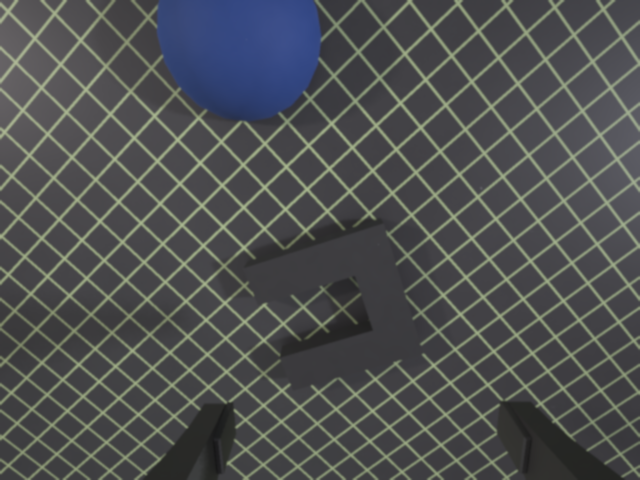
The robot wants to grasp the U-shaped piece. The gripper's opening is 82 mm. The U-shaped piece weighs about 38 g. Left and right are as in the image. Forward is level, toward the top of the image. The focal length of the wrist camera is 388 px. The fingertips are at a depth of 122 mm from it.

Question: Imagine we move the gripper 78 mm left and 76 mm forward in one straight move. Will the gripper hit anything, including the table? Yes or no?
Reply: No

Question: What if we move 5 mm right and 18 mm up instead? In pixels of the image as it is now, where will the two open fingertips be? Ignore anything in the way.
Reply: (237, 464) and (544, 464)

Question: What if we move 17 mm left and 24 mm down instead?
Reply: (205, 372) and (425, 371)

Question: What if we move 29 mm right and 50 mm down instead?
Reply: (328, 338) and (517, 336)
